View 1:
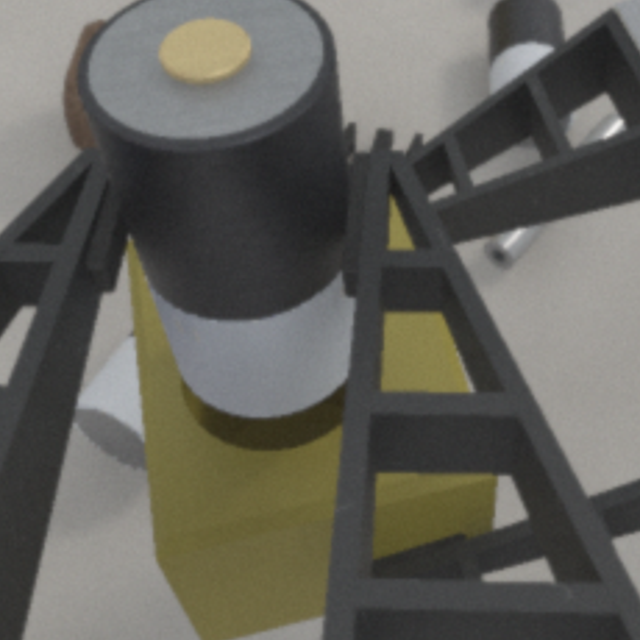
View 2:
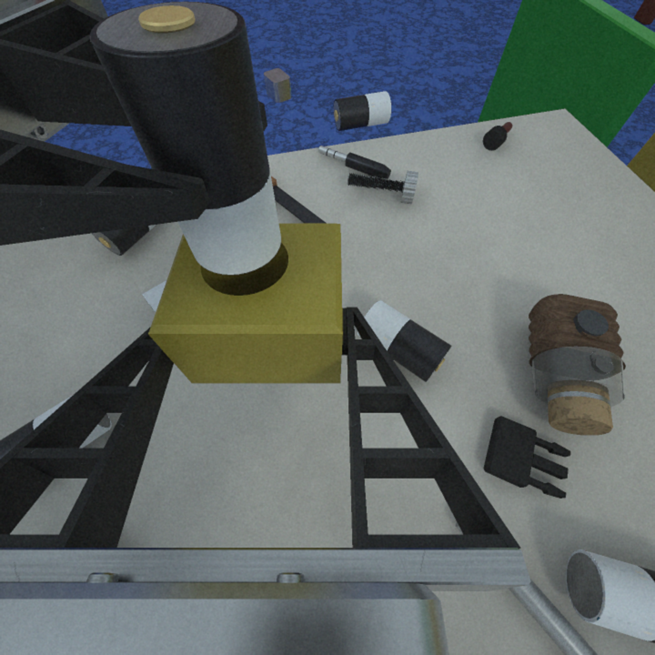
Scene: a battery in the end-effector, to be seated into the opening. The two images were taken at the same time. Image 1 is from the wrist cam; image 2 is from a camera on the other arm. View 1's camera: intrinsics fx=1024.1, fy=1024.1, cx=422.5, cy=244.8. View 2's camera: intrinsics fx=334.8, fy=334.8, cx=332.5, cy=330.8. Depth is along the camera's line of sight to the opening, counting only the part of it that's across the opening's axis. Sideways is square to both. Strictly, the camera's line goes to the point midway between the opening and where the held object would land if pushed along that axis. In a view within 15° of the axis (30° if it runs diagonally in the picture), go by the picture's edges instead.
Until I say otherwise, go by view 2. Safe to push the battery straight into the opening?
Yes. It's lined up and straight, so push it straight in.
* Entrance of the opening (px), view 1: [276, 364]
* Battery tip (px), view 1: [270, 336]
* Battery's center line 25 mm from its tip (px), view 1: [243, 218]
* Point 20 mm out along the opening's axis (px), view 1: [257, 281]
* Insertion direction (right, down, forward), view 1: [0.02, 0.63, 0.78]
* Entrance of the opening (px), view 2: [245, 261]
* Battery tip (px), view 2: [237, 242]
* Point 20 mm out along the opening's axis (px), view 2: [228, 208]
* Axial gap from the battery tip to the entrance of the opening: 8 mm
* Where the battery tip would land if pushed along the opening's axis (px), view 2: [243, 261]
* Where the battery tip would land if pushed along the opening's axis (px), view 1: [277, 366]
